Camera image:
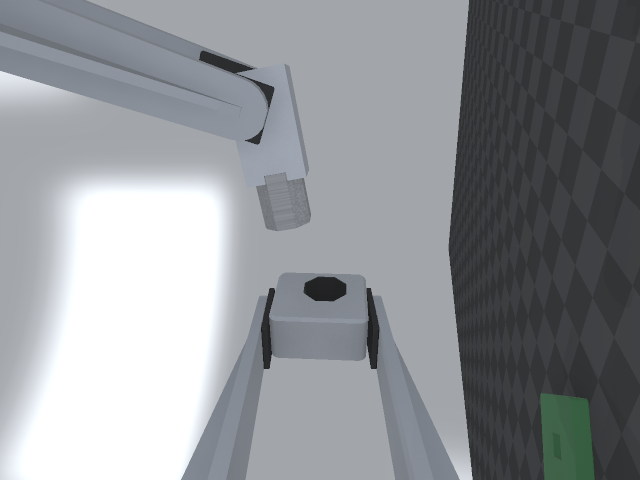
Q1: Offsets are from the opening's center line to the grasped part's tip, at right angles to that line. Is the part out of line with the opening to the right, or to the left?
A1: left
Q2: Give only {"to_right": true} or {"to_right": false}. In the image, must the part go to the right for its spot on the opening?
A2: {"to_right": true}
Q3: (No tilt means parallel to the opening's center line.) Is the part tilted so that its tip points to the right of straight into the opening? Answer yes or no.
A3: yes
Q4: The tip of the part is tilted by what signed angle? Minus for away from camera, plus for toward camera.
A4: +9°
